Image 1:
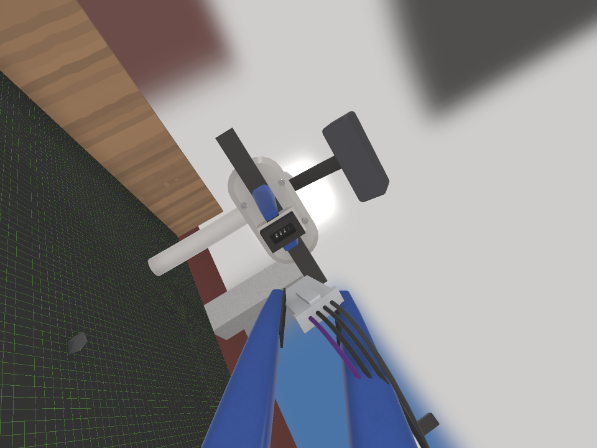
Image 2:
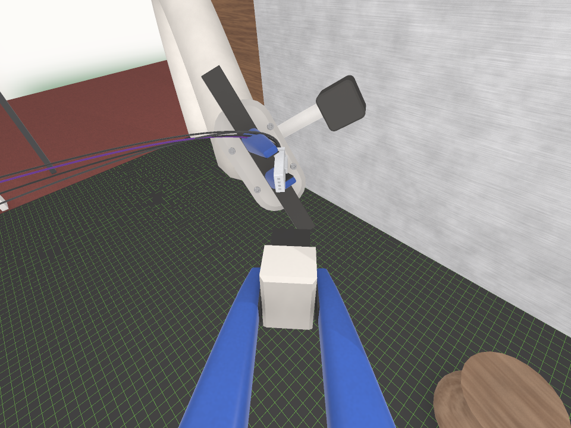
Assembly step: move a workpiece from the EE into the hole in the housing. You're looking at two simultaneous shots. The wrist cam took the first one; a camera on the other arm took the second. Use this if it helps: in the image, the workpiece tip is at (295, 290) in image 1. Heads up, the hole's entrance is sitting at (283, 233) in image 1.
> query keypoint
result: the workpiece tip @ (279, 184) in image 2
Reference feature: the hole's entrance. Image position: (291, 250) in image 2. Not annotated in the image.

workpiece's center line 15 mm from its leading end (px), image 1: (312, 303)
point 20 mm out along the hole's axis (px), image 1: (285, 242)
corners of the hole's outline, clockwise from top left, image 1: (269, 235), (291, 222), (297, 231), (274, 244)
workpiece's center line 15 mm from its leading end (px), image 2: (280, 164)
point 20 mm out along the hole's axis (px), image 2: (293, 217)
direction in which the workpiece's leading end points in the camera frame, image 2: [-0.03, 0.78, -0.63]
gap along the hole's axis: 54.4 mm
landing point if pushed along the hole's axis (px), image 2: (268, 257)
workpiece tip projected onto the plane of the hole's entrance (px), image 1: (284, 250)
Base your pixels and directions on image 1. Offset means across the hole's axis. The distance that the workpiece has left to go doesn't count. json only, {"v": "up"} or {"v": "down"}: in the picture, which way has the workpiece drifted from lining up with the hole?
{"v": "down"}
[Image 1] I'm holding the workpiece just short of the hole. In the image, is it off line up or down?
down
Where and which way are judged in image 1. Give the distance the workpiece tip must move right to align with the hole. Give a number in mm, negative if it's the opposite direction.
-0.8
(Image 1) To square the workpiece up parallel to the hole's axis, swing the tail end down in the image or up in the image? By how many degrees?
down, 6.7°
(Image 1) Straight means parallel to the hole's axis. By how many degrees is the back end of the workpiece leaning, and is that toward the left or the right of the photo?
14.2°, toward the right.
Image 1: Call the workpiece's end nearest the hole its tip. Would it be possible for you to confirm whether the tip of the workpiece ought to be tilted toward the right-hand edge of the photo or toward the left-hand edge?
It ought to be tilted toward the right-hand edge.
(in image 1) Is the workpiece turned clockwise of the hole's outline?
Yes.
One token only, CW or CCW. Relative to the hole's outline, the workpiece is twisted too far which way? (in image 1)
CW
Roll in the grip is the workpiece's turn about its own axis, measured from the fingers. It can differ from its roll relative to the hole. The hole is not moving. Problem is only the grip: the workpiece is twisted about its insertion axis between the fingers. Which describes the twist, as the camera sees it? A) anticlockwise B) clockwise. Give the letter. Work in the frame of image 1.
A
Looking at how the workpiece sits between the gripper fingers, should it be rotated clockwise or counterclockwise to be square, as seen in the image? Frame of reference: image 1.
Clockwise
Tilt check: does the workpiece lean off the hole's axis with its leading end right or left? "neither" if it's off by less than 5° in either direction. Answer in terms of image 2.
neither
